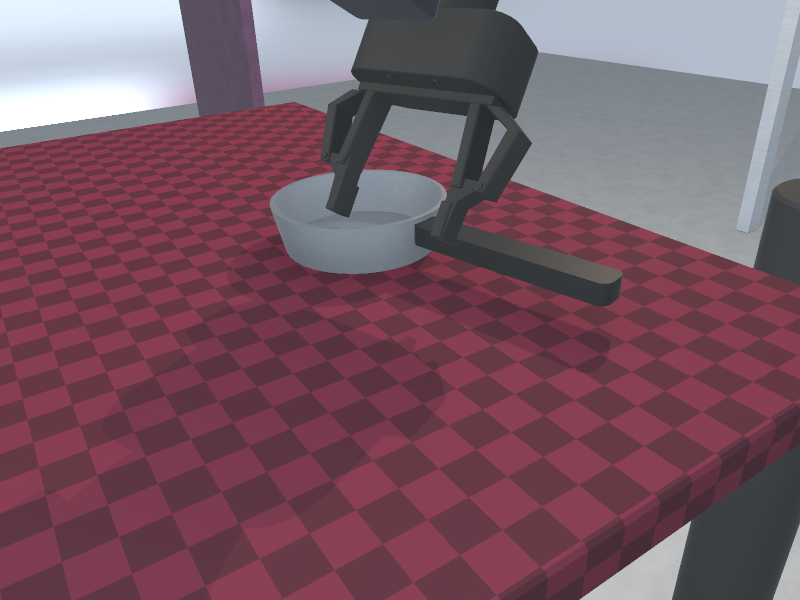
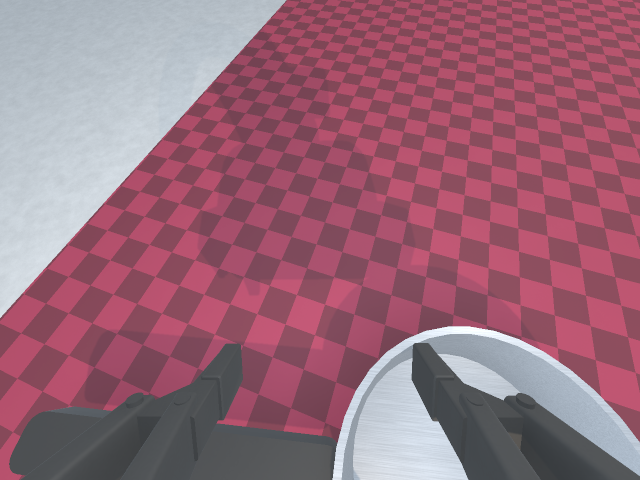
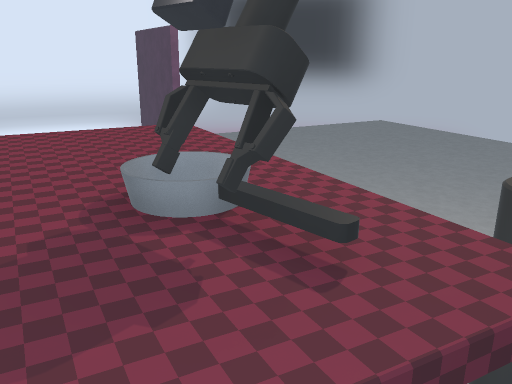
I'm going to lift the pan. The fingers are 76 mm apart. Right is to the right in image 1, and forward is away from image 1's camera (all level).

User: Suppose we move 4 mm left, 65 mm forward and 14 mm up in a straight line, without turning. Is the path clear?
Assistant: Yes
